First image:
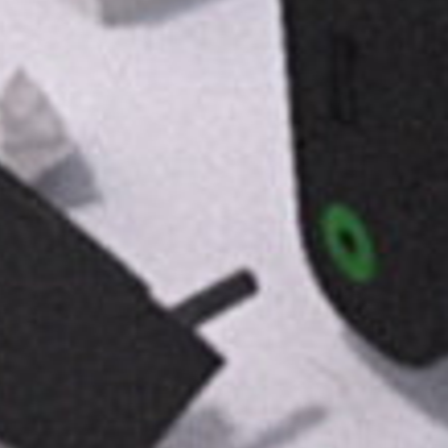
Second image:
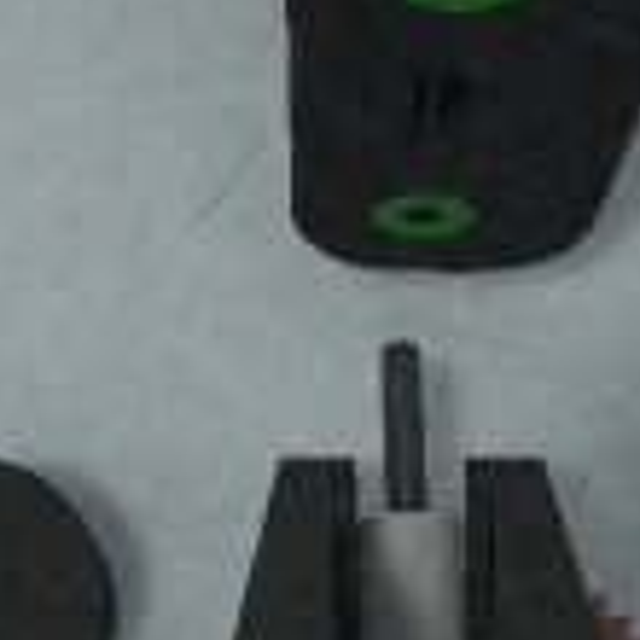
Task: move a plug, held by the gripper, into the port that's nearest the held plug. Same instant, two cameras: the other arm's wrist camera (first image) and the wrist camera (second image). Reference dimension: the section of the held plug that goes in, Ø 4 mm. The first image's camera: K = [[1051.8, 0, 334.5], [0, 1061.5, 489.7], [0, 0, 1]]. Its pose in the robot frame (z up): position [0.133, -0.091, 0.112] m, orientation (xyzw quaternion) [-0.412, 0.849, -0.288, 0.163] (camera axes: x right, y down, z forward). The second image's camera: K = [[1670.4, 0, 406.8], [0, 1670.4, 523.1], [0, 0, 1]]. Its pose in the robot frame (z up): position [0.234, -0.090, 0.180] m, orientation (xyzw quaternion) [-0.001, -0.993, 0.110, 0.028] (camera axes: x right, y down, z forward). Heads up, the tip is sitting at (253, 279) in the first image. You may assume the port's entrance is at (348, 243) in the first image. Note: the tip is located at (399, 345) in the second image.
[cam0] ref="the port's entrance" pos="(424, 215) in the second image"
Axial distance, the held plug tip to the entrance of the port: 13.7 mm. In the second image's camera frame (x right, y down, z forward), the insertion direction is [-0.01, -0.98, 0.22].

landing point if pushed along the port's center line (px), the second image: (398, 215)
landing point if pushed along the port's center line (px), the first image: (337, 235)
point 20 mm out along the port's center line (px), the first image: (223, 309)
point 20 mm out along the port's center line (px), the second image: (426, 406)
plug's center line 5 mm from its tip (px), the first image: (221, 296)
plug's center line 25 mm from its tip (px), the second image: (410, 595)
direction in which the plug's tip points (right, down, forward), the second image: [-0.04, -0.98, 0.22]
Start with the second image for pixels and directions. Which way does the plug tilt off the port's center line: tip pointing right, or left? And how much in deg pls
left, 1.9°
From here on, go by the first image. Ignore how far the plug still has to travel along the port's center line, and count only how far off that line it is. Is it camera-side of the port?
No.
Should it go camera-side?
Yes.
